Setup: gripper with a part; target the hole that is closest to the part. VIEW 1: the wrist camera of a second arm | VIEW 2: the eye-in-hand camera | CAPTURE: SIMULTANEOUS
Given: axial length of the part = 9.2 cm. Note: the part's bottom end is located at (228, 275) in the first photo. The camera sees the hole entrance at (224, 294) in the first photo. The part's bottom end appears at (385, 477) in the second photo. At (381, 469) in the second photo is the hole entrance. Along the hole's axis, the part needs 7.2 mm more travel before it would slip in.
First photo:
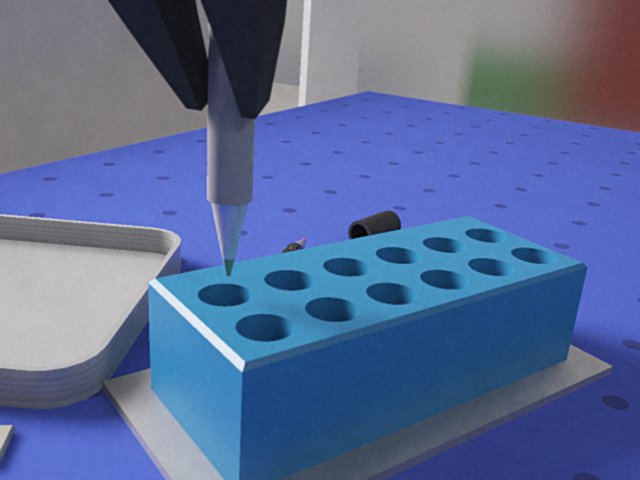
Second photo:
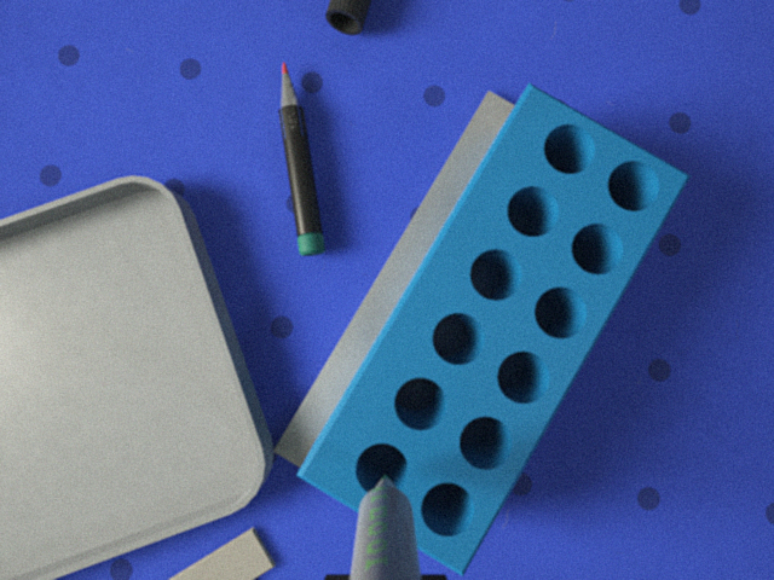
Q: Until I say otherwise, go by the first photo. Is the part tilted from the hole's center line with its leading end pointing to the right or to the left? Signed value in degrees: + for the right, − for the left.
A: 0
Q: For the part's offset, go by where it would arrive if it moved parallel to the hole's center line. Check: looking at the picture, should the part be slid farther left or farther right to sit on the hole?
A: Farther left
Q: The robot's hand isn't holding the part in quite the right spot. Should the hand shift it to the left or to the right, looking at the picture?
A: It should shift it to the left.
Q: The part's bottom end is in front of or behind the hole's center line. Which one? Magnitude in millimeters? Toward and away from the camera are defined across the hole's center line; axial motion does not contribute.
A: 0.7 mm in front
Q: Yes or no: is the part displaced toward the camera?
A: Yes
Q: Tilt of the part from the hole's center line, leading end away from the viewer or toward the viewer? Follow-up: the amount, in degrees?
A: 0°
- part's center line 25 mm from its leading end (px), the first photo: (229, 201)
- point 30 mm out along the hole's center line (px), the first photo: (226, 207)
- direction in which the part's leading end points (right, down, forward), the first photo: [-0.07, 0.93, 0.36]
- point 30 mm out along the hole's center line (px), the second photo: (380, 507)
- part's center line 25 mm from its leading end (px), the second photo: (385, 511)
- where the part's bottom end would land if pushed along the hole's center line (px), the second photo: (385, 470)
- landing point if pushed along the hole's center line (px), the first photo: (228, 295)
